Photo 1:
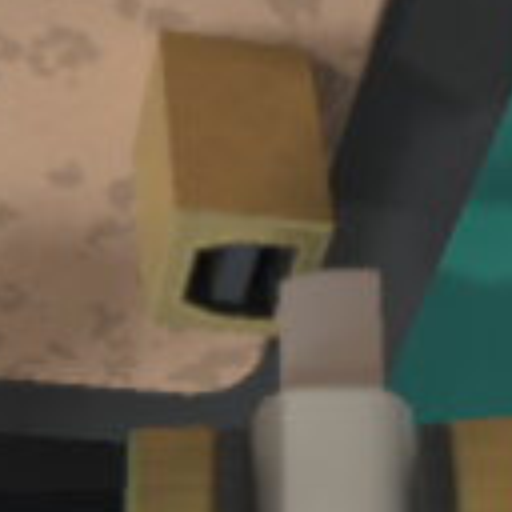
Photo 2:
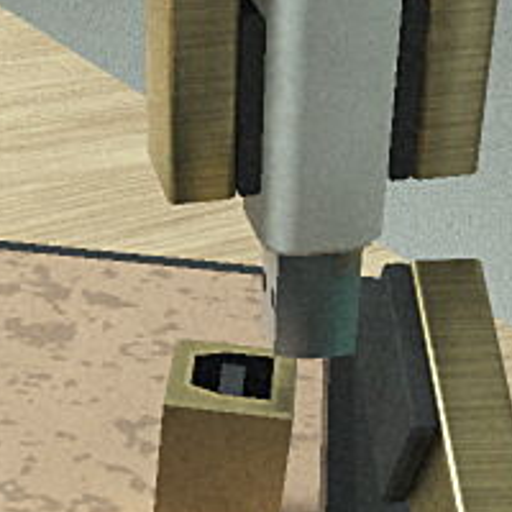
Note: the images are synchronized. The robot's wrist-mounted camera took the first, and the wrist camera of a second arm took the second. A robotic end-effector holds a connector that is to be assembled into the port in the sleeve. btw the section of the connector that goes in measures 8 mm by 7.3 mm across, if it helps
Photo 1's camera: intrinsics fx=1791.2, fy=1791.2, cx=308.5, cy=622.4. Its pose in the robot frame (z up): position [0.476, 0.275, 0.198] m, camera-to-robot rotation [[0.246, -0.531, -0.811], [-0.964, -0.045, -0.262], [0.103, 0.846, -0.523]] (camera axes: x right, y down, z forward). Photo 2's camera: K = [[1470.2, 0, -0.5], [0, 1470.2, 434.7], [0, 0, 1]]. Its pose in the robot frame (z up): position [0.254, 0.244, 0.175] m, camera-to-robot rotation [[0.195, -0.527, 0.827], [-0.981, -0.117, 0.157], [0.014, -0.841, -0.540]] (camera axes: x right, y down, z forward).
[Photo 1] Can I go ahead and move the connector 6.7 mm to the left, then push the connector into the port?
No. Swing the connector's back end 5.2 degrees to the right, pivoting on its leading end. Twist it 16.0 degrees clockwise, as seen from its back end. Then make that move, and guide it straight in.
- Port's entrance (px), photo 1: (237, 280)
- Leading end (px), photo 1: (329, 303)
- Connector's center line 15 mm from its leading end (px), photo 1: (333, 469)
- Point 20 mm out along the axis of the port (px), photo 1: (260, 492)
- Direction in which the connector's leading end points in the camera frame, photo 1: [-0.01, -0.87, 0.50]
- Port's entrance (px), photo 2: (232, 374)
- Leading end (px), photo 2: (304, 338)
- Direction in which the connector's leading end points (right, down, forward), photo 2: [0.07, 0.82, 0.57]
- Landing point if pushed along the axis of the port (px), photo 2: (300, 370)
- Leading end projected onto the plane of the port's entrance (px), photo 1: (324, 268)
